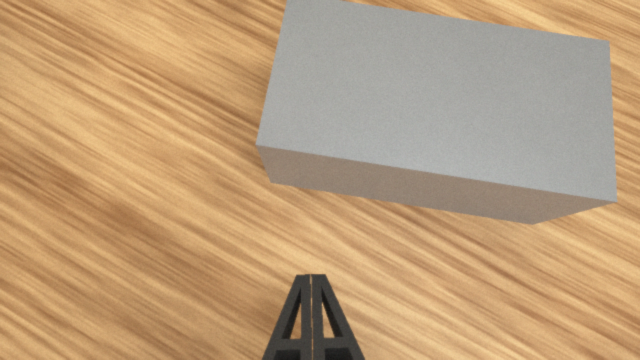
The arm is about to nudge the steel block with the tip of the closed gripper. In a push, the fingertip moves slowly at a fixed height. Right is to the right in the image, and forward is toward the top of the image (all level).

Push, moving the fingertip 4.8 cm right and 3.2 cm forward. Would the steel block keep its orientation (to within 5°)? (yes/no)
no

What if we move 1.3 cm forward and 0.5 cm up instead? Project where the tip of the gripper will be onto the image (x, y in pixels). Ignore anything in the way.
(311, 234)

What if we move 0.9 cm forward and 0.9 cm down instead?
(311, 252)
